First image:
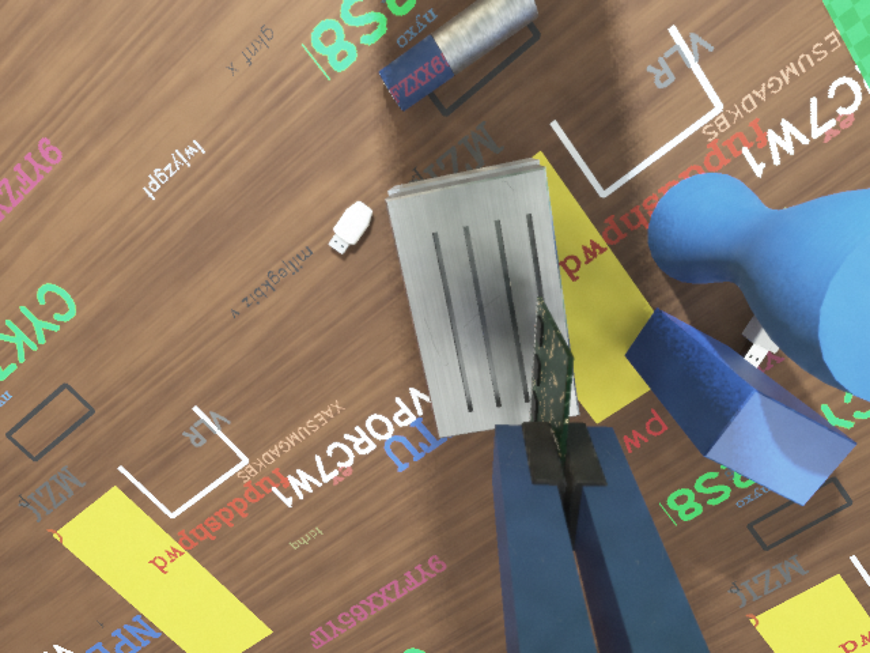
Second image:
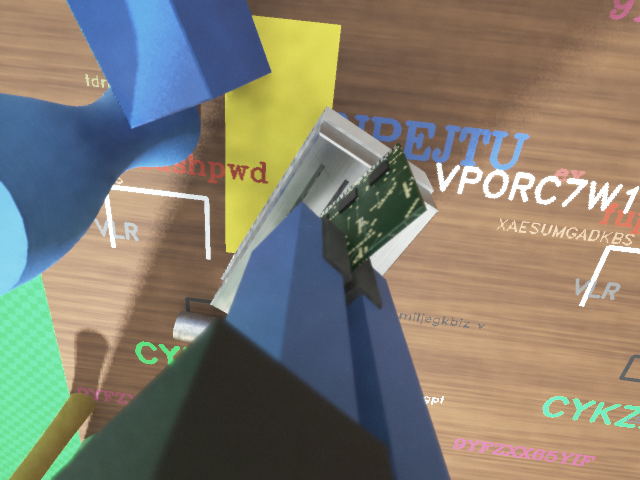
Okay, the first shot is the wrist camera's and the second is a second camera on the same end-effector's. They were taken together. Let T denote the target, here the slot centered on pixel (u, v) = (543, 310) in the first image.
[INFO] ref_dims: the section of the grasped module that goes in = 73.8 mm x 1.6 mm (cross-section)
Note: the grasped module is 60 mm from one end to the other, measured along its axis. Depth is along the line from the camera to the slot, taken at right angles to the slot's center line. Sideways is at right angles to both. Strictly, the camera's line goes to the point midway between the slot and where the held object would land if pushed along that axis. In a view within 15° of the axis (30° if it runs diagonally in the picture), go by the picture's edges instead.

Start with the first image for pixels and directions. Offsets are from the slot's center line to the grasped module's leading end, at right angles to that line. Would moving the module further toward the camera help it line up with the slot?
Yes

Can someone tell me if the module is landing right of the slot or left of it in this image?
It's landing left of it.

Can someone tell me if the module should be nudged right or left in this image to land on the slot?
It should be nudged right.

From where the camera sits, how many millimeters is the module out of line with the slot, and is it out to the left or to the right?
15 mm, to the left

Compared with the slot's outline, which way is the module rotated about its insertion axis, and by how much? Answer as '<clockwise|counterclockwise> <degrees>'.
clockwise 12

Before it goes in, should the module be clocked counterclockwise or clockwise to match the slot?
counterclockwise
